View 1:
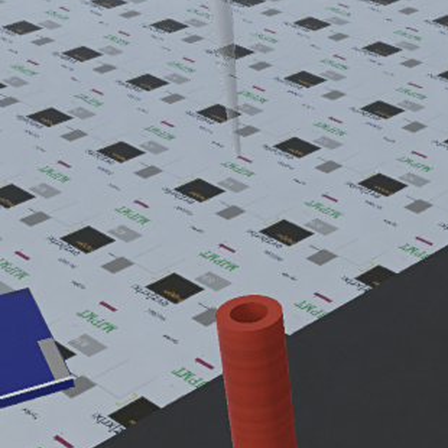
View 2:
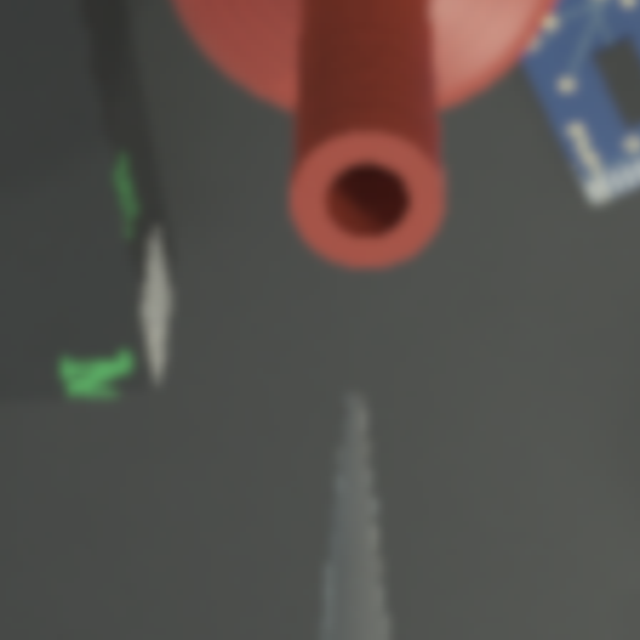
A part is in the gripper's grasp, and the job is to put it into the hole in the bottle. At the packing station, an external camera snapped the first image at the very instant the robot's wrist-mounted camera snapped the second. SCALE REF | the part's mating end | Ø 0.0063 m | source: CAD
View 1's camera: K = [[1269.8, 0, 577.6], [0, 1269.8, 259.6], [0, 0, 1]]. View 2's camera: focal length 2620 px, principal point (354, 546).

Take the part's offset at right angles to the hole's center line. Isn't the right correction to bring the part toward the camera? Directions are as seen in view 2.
No
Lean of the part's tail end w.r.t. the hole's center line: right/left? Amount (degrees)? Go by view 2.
0°
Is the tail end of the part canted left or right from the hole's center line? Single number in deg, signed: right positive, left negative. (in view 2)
0
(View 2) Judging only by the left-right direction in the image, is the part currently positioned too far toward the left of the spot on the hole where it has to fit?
Yes
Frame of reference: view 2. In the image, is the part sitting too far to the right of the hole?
No
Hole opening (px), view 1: (249, 312)
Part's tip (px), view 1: (237, 153)
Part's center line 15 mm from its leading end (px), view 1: (228, 77)
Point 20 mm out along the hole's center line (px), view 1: (238, 223)
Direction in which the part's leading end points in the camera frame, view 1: [-0.04, 0.85, 0.52]
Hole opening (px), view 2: (367, 200)
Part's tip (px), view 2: (354, 400)
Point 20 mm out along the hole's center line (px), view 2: (368, 318)
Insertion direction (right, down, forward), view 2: [0.00, -0.57, 0.82]
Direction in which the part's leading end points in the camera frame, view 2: [0.00, -0.57, 0.82]
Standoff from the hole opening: 34.1 mm
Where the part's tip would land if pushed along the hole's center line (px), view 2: (354, 188)
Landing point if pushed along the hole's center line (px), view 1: (255, 309)
